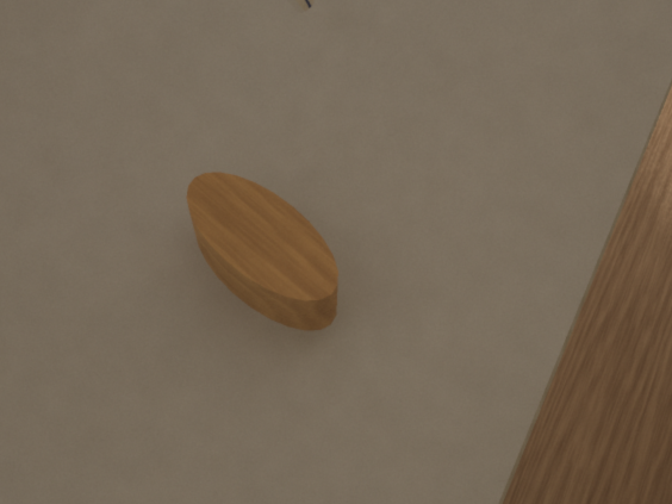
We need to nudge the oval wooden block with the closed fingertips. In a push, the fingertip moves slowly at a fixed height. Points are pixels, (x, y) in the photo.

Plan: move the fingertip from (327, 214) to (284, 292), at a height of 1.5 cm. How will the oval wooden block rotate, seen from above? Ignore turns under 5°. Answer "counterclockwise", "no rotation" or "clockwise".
clockwise
